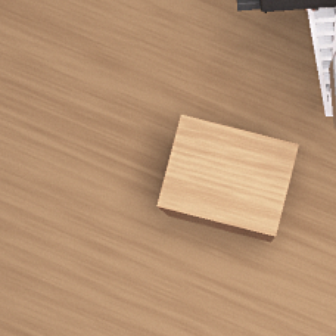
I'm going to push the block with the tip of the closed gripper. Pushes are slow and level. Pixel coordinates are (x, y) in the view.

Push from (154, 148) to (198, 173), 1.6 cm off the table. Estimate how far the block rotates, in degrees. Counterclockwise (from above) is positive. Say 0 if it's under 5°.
0
